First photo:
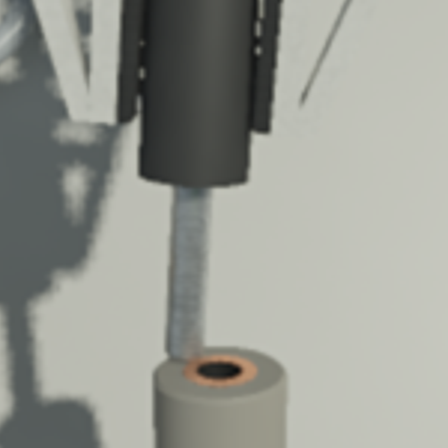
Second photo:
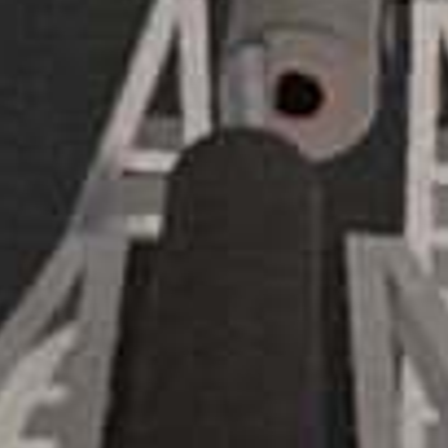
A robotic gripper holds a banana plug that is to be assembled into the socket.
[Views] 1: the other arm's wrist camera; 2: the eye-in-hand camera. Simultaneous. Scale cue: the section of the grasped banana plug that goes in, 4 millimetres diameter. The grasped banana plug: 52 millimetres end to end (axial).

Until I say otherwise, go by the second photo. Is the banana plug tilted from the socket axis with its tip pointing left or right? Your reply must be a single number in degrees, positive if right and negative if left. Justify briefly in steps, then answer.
Tip at (251, 63)
30 mm back along its center line: (234, 308)
If it were straight, that would be at (205, 327)
The difference has a component of 25.8 px right
At about 16.05 px/mm, that's 25.8 / 16.05 = 1.6 mm
Its back end leans asin(1.6 / 30) = 3° that way, so its tip points left
Answer: -3
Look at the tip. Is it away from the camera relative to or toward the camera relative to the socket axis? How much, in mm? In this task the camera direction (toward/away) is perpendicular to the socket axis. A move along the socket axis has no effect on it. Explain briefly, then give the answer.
The second photo: tip at (251, 63), socket at (296, 95)
The first photo: tip at (183, 356), socket at (219, 370)
Let g be the gap along the axis, d the offset away from the second photo's camera, and s the offset to the right in the second photo
s ≈ -4.0 mm
In the second photo it looks -2.0 mm out along the axis: 0.55 g + 0.84 d + 0.02 s = -2.0
In the first photo it looks 1.4 mm out along the axis: 0.92 g - 0.4 d - 0.06 s = 1.4
Solving: g = 0.2 mm, d = -2.4 mm
Answer: 2.4 mm toward
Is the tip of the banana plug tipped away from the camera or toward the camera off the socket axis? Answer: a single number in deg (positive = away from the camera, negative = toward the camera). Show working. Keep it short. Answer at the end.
If it were straight, the banana plug would be seen about 32° from end-on
It's seen about 29° from end-on
Its back end leans 32 - 29 = 3° toward the camera, so its tip points away from the camera
Answer: +3
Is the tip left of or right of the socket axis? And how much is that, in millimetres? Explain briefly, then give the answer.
Tip at (251, 63), socket at (296, 95)
Gap along the axis ≈ 0.3 mm
Pushed straight in, it lands at (252, 62)
Its miss has a component of 48.5 px left
Scale that way ≈ 12.27 px/mm
Offset = 48.5 / 12.27 = 4.0 mm
Answer: 4.0 mm left
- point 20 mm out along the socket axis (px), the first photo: (218, 167)
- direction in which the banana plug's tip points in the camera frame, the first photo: [-0.06, 0.99, 0.16]
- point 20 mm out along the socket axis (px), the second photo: (276, 259)
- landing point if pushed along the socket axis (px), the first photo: (183, 358)
